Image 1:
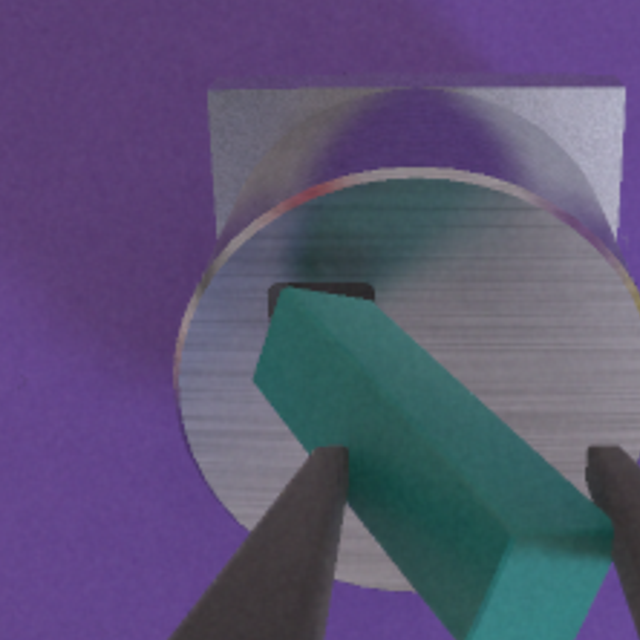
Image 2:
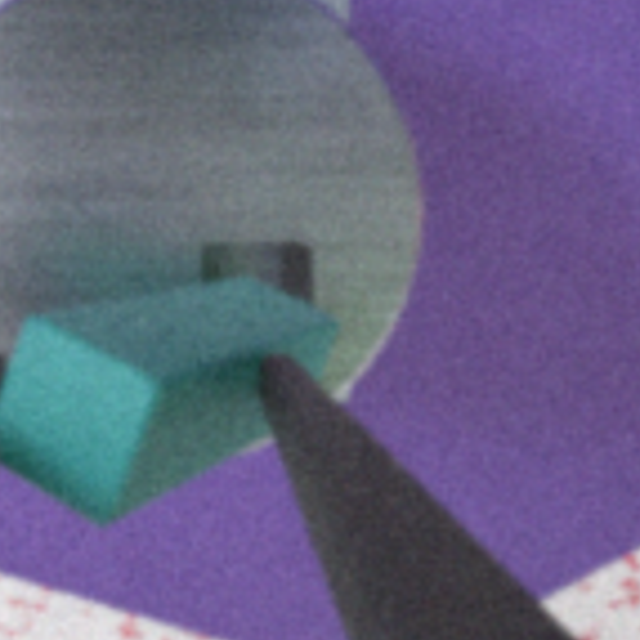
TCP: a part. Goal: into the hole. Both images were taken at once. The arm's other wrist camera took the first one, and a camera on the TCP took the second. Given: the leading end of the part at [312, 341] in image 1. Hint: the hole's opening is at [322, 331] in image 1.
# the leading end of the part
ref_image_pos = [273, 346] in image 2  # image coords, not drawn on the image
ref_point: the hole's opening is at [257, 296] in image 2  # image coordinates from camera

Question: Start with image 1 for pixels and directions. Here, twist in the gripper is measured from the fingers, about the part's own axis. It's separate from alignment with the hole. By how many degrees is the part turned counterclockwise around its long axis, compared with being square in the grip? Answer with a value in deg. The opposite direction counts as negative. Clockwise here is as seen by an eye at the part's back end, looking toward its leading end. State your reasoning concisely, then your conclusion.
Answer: Across its leading end, its midline runs from [297, 385] to [328, 295]
Square in the fingers, that would run from [314, 384] to [310, 296]
So it's rolled about 22° clockwise
Final answer: -22

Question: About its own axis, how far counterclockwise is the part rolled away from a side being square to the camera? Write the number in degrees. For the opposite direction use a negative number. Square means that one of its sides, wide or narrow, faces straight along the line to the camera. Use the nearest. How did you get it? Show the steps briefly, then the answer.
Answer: Across its leading end, its midline runs from [297, 385] to [328, 295]
Square to the camera, that would run from [275, 375] to [349, 307]
So it's rolled about 34° counterclockwise
Final answer: 34

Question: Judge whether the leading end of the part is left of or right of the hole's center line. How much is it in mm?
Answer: 1.3 mm left

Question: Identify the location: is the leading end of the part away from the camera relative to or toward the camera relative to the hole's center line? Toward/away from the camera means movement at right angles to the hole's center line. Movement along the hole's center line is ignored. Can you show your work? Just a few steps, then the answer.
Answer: Leading end at [312, 341], hole at [322, 331]
Gap along the axis ≈ 14.9 mm
Pushed straight in, it lands at [320, 300]
Its miss has a component of 29.9 px toward the camera
Scale that way ≈ 5.41 px/mm
Offset = 29.9 / 5.41 = 5.5 mm
Final answer: Toward

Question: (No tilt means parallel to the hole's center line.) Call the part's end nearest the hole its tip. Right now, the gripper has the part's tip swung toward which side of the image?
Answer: Left

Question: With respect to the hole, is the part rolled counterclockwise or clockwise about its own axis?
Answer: Clockwise

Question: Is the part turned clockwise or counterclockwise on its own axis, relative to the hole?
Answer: Clockwise

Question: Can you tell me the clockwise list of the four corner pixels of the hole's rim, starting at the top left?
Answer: [266, 282], [375, 282], [376, 378], [272, 378]

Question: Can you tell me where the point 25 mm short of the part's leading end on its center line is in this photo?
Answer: [385, 420]

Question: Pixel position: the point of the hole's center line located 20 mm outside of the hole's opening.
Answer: [312, 389]

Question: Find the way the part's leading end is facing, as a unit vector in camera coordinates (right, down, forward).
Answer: [-0.44, -0.37, 0.82]

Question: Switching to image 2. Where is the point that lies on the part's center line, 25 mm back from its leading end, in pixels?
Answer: [211, 368]

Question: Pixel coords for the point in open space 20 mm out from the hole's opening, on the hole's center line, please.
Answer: [278, 313]

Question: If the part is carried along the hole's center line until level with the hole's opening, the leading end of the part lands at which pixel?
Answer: [257, 330]
